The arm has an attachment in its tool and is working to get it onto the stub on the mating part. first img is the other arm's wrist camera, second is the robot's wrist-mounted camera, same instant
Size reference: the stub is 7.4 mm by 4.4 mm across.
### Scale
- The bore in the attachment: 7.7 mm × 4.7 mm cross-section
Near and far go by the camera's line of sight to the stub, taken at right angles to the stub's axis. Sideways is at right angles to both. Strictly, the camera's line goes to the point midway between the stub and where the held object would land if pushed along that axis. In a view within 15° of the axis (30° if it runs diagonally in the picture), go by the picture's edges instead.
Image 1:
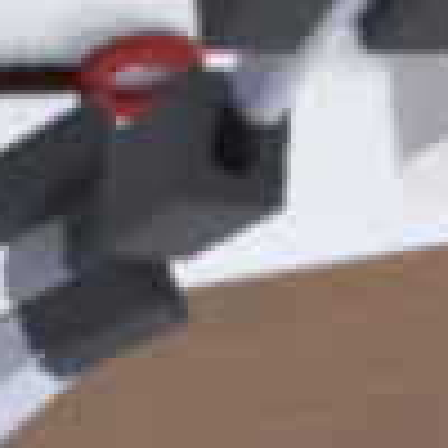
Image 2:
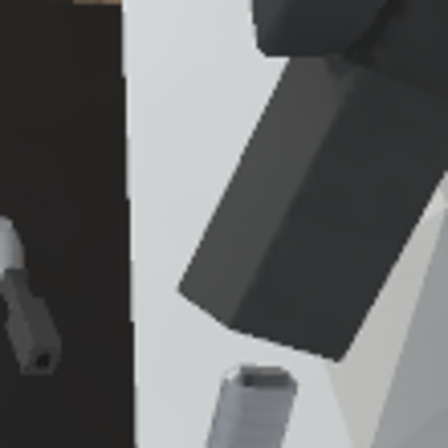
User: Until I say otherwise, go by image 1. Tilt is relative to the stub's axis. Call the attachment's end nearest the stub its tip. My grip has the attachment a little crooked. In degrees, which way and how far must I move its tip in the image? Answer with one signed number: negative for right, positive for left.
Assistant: 9°
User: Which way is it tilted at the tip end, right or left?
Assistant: right
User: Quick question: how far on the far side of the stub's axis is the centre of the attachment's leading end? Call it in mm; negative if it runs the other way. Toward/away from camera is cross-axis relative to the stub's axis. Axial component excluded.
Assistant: -1.6
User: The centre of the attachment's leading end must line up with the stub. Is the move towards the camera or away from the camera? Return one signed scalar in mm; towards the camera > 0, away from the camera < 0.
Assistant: -1.6
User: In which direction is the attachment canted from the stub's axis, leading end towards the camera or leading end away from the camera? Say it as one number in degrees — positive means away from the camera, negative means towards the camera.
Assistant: -11
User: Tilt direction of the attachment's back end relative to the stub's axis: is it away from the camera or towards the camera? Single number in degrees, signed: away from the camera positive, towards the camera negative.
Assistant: 11
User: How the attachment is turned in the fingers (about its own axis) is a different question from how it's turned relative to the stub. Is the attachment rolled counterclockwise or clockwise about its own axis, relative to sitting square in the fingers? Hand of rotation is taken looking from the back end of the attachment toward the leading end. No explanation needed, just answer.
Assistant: Counterclockwise
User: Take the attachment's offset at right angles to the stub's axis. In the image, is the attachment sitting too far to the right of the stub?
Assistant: Yes
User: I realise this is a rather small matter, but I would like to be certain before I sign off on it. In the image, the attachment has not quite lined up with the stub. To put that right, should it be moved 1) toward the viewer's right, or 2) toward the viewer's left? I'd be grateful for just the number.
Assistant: 2
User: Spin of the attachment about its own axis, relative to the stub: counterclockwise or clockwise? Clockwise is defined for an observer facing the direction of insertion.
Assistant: Counterclockwise
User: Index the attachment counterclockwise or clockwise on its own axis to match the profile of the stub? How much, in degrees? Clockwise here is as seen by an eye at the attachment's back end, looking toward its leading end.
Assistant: Clockwise, 6°
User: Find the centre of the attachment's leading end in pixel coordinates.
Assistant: (236, 137)
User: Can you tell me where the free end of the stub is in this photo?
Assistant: (253, 94)
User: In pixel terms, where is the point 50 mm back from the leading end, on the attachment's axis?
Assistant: (82, 246)
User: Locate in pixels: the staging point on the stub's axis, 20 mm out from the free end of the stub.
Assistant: (179, 196)
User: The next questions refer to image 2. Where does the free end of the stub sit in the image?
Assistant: (263, 369)
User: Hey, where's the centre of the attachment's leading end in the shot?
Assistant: (256, 326)
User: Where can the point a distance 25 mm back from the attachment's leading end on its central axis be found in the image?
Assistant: (386, 76)
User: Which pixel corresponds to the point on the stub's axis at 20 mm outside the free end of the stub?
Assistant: (317, 168)
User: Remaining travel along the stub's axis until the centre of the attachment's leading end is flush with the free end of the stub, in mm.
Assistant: 4.5 mm
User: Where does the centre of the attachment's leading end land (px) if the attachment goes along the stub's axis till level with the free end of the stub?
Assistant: (245, 369)
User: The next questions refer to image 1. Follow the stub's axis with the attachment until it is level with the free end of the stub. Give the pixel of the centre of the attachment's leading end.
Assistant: (254, 112)
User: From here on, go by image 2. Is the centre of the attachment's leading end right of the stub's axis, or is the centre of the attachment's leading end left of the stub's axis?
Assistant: Left
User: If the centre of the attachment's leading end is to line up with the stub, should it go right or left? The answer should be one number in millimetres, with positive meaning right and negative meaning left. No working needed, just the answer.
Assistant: 1.6
